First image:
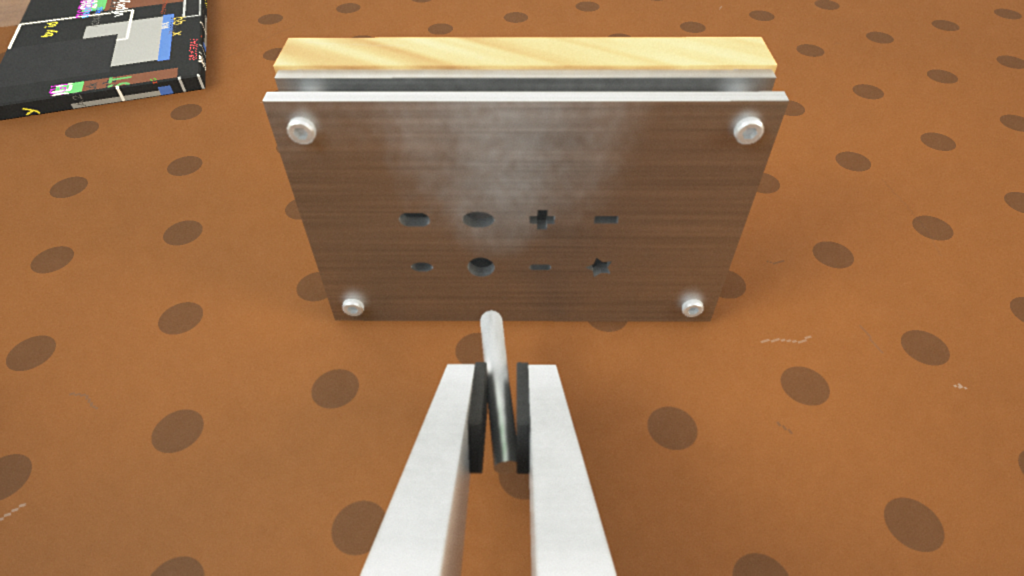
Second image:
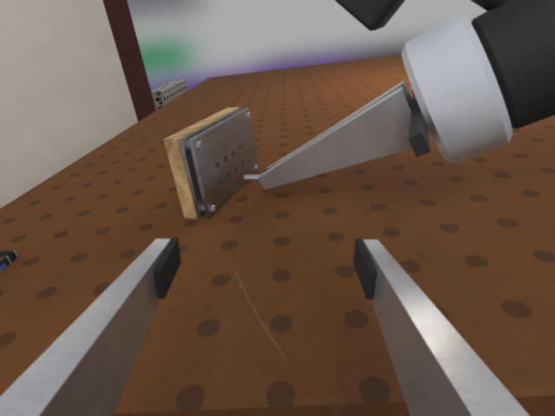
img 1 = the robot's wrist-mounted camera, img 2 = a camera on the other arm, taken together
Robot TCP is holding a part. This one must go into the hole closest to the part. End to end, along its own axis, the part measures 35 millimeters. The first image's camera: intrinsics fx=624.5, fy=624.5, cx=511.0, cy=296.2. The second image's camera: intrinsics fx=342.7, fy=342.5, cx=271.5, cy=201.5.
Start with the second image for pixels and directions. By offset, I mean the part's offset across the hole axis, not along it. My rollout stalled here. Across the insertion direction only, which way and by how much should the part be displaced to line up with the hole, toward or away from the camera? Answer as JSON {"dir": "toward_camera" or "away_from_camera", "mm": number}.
{"dir": "toward_camera", "mm": 3.1}
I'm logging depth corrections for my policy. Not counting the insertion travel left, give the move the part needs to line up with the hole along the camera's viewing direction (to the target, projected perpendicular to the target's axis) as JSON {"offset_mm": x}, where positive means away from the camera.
{"offset_mm": -3.1}
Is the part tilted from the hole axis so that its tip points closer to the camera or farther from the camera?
Closer
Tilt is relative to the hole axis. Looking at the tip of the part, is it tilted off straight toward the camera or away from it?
Toward
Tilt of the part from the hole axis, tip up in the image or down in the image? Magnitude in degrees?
2° down
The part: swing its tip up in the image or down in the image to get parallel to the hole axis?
Up
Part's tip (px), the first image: (490, 313)
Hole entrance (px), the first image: (481, 267)
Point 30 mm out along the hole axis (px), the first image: (474, 381)
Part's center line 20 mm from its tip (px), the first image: (499, 394)
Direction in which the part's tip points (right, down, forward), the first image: [-0.10, -0.74, 0.67]
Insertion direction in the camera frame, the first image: [0.01, -0.74, 0.67]
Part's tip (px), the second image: (243, 177)
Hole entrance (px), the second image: (228, 175)
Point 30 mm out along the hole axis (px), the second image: (264, 177)
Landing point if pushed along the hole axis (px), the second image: (230, 177)
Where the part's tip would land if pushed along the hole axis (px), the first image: (492, 274)
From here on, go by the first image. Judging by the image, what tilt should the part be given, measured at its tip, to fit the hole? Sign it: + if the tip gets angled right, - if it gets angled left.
6°
